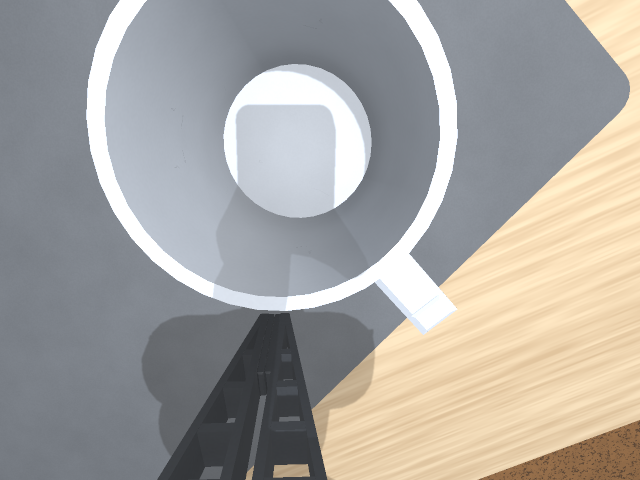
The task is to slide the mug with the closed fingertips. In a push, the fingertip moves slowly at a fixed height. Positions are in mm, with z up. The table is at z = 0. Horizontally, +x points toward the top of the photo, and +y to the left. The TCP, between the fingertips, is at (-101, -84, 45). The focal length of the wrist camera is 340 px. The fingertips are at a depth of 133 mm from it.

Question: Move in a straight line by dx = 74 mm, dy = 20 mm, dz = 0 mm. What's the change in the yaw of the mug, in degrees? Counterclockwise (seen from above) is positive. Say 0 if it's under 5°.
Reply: -46

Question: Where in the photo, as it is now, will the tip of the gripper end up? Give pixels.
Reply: (208, 124)

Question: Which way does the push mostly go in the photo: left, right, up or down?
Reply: up

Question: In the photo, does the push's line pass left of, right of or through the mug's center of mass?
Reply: Left of it

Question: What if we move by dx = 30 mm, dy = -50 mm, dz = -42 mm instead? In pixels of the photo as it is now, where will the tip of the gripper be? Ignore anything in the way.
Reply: (386, 223)

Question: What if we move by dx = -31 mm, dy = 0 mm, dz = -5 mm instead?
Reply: (279, 383)
